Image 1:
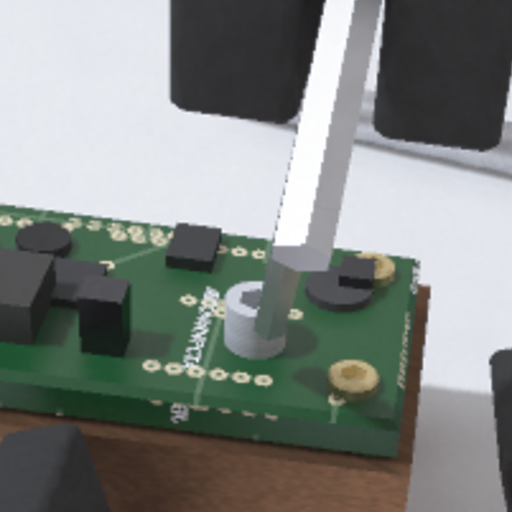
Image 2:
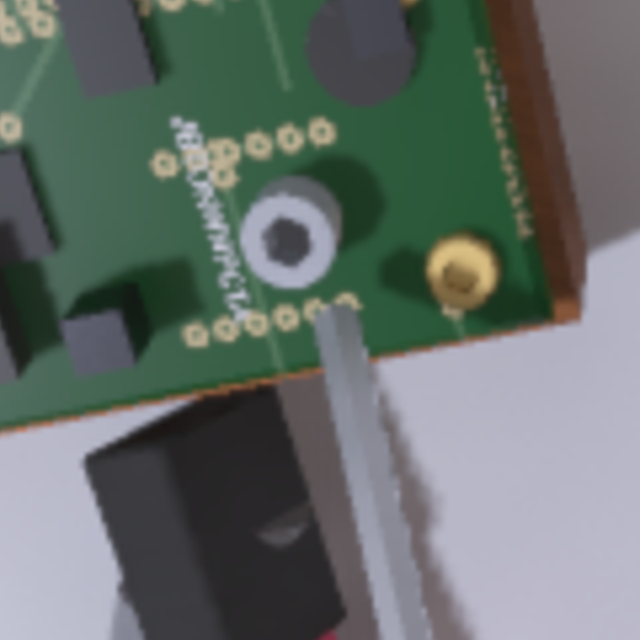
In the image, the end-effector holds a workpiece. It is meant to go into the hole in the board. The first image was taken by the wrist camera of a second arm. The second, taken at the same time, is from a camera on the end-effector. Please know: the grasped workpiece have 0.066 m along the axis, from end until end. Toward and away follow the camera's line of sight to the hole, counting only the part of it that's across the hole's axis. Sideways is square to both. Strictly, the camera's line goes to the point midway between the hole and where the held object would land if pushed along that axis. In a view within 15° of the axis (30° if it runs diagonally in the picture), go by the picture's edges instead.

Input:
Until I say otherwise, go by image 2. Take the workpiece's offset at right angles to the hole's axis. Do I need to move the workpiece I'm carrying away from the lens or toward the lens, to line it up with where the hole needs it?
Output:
I need to move it toward the lens.
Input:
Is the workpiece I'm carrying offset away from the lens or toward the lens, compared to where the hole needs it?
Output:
It's offset away from the lens.
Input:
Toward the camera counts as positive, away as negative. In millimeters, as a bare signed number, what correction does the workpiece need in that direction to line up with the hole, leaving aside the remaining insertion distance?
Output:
3.2
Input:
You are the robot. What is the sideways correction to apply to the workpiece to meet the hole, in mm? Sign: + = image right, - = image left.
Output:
-5.2 mm
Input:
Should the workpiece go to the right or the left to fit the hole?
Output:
It should go to the left.
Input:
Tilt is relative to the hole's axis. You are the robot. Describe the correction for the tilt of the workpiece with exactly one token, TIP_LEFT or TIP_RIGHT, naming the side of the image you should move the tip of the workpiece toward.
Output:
TIP_RIGHT
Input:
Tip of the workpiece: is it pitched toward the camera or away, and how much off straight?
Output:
Toward, 21°
